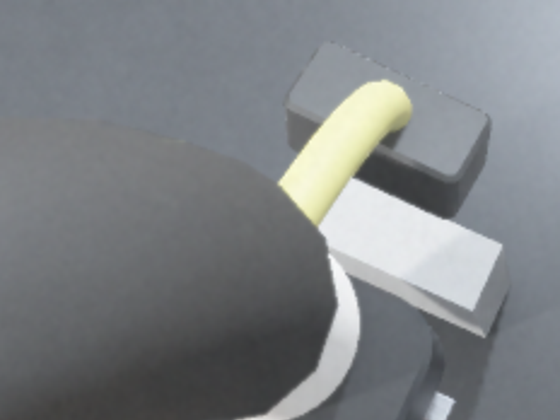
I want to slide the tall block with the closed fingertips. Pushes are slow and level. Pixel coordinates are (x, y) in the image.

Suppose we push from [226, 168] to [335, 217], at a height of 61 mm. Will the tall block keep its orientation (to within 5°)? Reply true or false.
true
